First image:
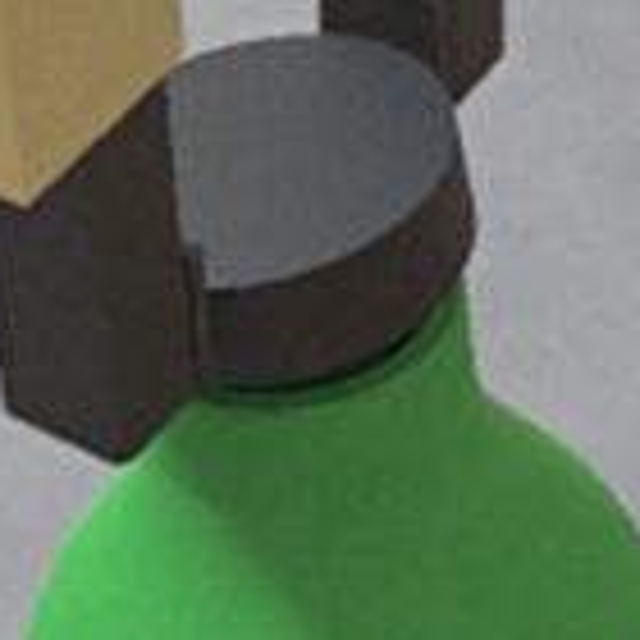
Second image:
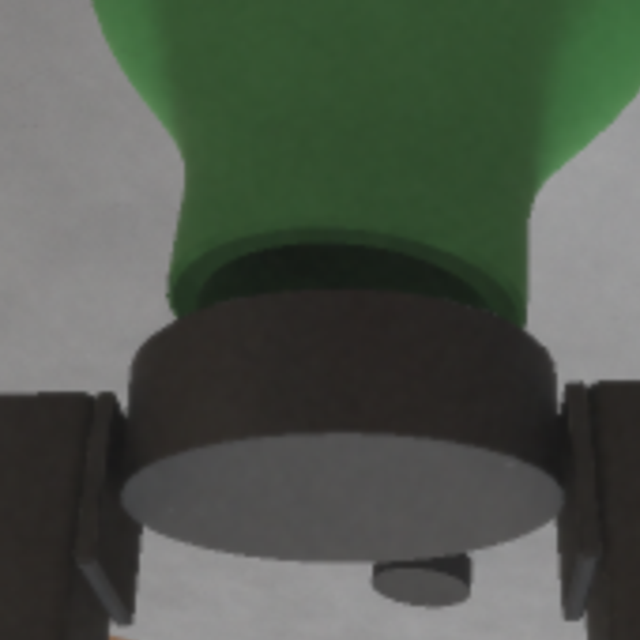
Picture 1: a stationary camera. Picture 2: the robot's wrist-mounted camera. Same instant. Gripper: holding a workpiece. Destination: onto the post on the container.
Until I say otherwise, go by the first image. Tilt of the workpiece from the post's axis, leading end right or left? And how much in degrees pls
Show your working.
Leading end at (280, 252)
10 mm back along its center line: (261, 177)
If it were straight, that would be at (269, 173)
The difference has a component of 7.9 px left
At about 9.77 px/mm, that's 7.9 / 9.77 = 0.8 mm
Its rear end leans asin(0.8 / 10) = 5° that way, so its leading end points right
=> 5° right
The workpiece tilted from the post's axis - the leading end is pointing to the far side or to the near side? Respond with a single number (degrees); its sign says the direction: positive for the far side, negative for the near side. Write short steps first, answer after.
Leading end at (280, 252)
10 mm back along its center line: (261, 177)
If it were straight, that would be at (269, 173)
The difference has a component of 1.7 px to the near side
At about 5.48 px/mm, that's 1.7 / 5.48 = 0.3 mm
Its rear end leans asin(0.3 / 10) = 2° that way, so its leading end points to the far side
=> +2
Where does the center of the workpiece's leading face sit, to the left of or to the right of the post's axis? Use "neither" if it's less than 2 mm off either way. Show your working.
Leading end at (280, 252), post at (294, 303)
Gap along the axis ≈ 6.7 mm
Pushed straight on, it lands at (288, 303)
Its miss has a component of 6.5 px left
Scale that way ≈ 9.52 px/mm
Offset = 6.5 / 9.52 = 0.7 mm
=> neither
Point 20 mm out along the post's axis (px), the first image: (271, 146)
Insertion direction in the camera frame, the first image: [0.08, 0.88, 0.47]
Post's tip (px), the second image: (345, 320)
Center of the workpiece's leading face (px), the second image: (343, 383)
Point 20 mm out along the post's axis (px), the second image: (327, 508)
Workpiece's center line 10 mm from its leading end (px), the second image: (342, 479)
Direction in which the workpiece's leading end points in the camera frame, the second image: [-0.01, -0.94, 0.33]
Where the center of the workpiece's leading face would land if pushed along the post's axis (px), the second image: (349, 323)
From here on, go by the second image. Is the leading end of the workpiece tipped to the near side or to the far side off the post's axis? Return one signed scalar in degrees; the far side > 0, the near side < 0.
-2
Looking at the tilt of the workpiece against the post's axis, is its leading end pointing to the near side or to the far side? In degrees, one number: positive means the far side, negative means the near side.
-2
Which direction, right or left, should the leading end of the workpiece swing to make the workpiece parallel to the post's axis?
Right
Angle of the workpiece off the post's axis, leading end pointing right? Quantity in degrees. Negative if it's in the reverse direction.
-5
